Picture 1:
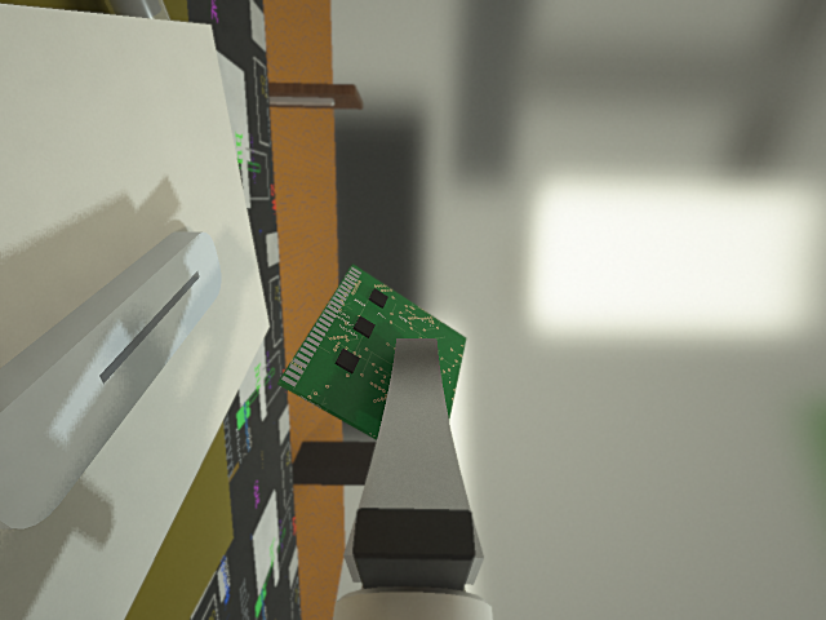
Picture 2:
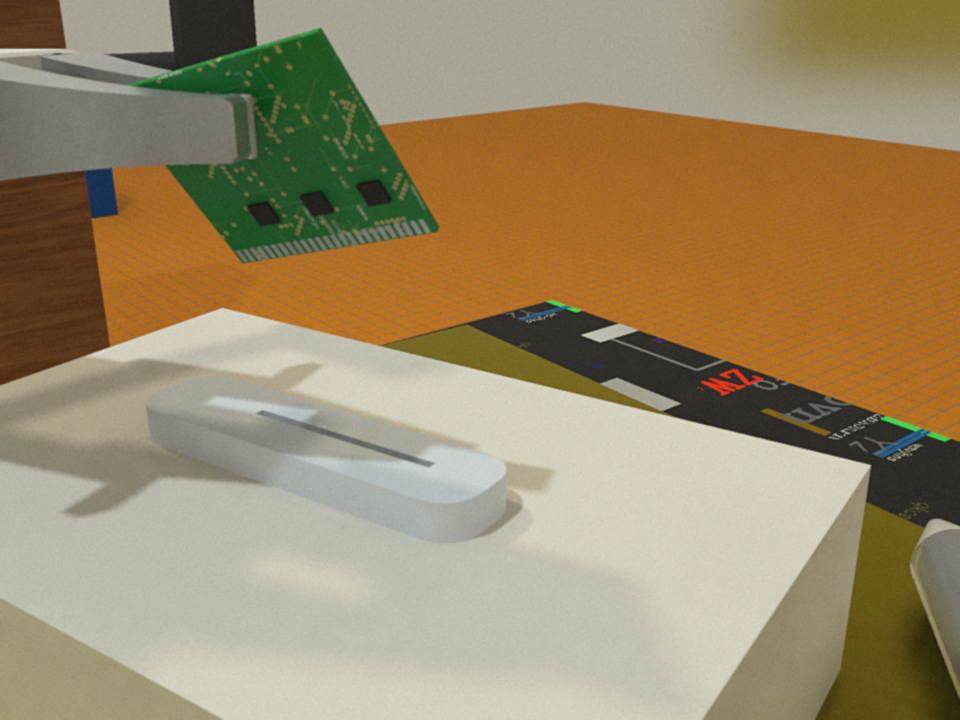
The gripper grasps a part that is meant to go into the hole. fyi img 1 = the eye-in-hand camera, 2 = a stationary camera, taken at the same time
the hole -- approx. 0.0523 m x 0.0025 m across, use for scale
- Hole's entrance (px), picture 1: (159, 317)
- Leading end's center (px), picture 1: (320, 314)
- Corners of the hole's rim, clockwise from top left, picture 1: (197, 270), (199, 277), (103, 384), (99, 375)
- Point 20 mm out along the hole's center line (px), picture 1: (230, 318)
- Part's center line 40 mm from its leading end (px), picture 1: (435, 384)
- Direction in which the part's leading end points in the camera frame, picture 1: [-0.83, -0.53, -0.18]
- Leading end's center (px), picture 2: (336, 246)
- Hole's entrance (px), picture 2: (340, 436)
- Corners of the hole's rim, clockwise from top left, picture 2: (254, 413), (262, 409), (435, 463), (428, 467)
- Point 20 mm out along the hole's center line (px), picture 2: (335, 355)
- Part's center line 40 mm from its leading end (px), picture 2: (229, 93)
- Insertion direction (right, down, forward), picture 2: [0.01, 0.93, 0.36]
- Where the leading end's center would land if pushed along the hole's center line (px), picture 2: (347, 437)
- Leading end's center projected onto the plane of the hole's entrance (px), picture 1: (161, 312)
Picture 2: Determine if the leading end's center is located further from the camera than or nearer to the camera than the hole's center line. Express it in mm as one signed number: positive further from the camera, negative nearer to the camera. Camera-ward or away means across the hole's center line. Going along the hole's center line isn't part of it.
-0.5
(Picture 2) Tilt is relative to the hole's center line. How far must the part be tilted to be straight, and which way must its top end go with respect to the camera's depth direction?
20 degrees, top end away from the camera
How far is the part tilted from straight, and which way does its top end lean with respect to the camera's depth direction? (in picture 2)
20 degrees, top end toward the camera
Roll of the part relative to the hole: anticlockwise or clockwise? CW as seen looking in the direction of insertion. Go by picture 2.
Anticlockwise
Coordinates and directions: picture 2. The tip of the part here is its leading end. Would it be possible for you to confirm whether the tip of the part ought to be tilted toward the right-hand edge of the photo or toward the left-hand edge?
It ought to be tilted toward the left-hand edge.
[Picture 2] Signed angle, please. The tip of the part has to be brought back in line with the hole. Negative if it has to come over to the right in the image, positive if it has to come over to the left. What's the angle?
27°
